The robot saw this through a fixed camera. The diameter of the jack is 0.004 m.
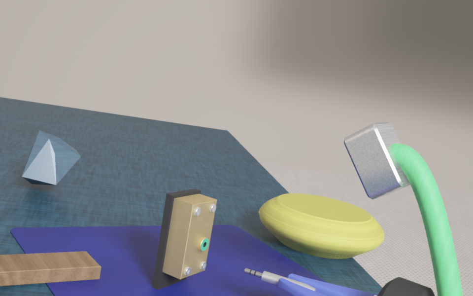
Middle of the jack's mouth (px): (204,244)
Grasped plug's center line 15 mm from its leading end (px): (264,276)
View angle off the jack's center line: 60°
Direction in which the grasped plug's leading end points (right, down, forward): [-0.91, -0.22, 0.34]

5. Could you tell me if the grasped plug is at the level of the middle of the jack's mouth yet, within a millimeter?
No
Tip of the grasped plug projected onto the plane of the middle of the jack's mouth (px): (203,254)
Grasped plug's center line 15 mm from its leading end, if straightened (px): (262,277)

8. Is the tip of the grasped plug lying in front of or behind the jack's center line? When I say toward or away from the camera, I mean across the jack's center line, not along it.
Behind

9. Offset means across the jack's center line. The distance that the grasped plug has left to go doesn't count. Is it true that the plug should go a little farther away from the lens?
No

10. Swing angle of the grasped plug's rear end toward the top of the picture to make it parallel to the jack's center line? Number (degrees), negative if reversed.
-4

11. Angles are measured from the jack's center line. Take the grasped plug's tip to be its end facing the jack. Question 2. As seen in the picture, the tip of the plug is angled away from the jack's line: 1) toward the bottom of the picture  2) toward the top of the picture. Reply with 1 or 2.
1

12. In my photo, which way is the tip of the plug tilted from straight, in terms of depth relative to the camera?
Toward the camera

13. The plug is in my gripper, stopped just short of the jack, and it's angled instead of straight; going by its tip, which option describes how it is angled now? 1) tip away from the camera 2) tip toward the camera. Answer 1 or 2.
2

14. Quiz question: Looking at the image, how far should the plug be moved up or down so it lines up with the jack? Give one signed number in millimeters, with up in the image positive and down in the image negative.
+6.7 mm

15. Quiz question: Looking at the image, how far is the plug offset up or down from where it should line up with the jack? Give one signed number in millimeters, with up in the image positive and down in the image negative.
-6.7 mm
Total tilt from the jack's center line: 11°
